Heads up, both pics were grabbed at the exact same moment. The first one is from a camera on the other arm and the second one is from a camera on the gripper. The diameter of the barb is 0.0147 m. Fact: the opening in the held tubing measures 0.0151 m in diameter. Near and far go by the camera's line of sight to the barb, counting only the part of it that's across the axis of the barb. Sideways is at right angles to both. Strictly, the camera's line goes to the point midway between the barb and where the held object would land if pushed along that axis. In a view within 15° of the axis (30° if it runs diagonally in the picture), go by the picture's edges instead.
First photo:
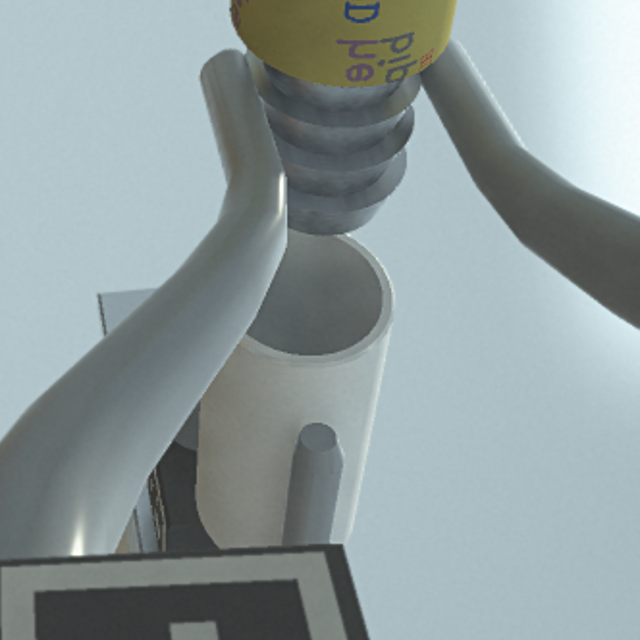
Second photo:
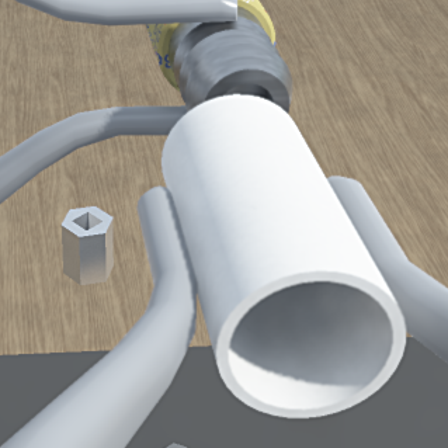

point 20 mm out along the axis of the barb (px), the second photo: x=282, y=182
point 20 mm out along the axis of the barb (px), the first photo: x=300, y=319
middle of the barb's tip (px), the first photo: x=317, y=187
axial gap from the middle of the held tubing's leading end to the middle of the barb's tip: 9.7 mm
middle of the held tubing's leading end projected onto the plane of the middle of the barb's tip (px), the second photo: x=216, y=122
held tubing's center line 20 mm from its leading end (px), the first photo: x=285, y=409

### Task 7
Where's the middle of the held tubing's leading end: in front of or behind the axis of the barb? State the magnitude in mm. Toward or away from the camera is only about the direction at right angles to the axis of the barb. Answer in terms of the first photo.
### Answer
4.2 mm in front

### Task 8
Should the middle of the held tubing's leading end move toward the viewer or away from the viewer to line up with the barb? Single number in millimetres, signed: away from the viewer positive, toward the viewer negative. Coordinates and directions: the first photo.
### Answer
4.2
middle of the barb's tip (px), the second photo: x=246, y=108
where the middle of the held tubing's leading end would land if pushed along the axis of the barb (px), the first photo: x=308, y=221
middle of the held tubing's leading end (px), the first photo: x=300, y=288
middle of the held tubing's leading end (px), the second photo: x=230, y=156
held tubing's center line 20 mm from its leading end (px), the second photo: x=266, y=242

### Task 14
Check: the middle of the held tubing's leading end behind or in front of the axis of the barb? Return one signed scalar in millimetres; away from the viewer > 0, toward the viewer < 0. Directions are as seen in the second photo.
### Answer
0.2

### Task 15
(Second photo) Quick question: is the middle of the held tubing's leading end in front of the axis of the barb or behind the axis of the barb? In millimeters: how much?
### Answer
0.2 mm behind
